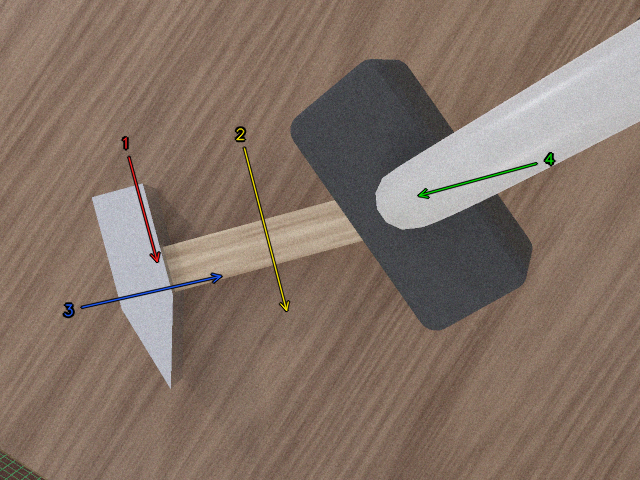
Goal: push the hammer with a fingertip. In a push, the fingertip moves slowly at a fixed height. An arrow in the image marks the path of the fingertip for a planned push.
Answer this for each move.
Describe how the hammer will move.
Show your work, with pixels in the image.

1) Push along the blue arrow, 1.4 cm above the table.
Center of mass: [161, 265]
Path: [82, 307] to [220, 276]
Looking along the push, its line passes 1.2 cm right of the center of mass.
Pushing on the right turns it counterclockwise.
Answer: It slides, and turns counterclockwise by about 45° (seen from above).
